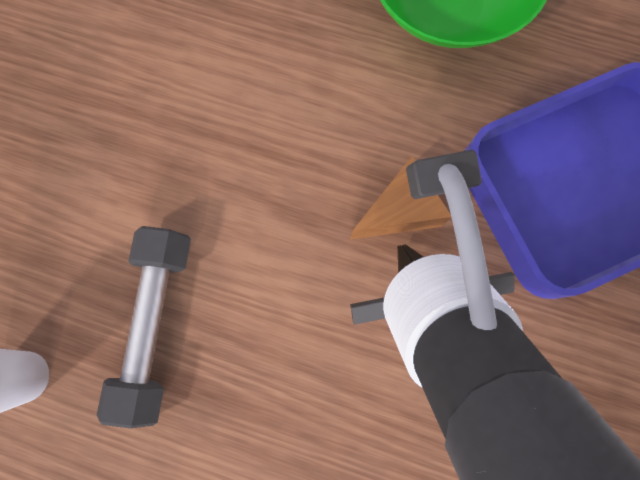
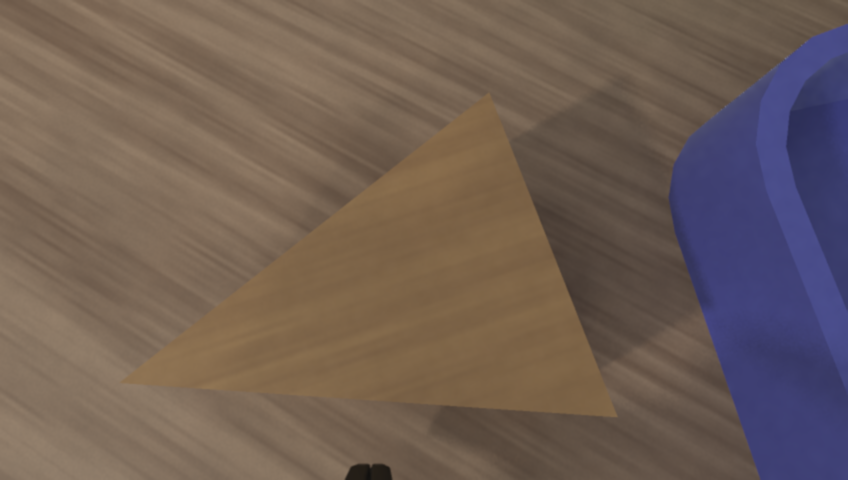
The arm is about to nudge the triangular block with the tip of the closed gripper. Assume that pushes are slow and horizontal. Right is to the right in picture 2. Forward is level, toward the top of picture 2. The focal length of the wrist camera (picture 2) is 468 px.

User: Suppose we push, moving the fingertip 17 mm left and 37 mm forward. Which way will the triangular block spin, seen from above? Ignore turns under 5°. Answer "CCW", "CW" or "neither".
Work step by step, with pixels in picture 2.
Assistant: The push goes from [371, 473] to [304, 303].
In picture 2, it goes mostly up.
The center of mass is at [413, 297].
The push's line passes left of the center of mass.
Pushing up, left of the center of mass, turns it clockwise.
Answer: CW
